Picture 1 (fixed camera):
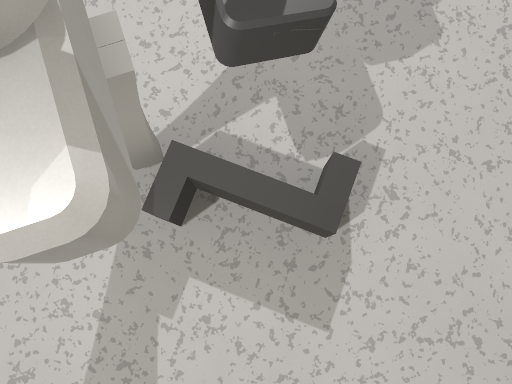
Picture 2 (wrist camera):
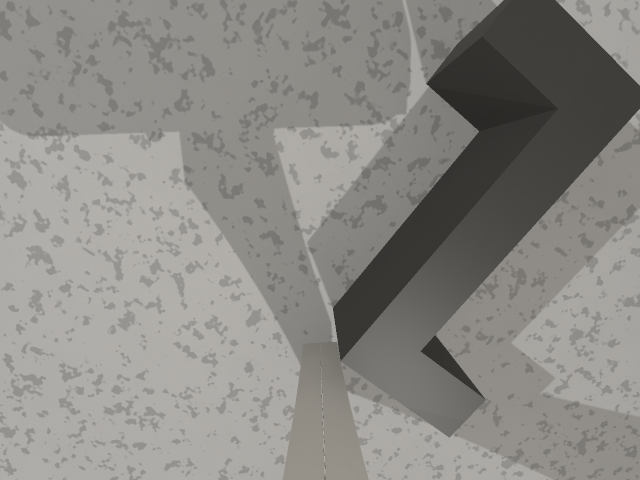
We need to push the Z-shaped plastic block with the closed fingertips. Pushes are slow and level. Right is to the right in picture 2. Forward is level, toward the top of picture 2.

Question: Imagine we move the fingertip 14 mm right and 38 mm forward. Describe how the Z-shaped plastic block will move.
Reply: It slides, and turns clockwise by about 10° (seen from above).

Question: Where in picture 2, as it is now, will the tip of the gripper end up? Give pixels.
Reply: [362, 261]

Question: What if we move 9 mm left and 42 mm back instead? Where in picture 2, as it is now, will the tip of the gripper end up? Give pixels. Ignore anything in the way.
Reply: [297, 458]

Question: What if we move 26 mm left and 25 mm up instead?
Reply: [233, 411]
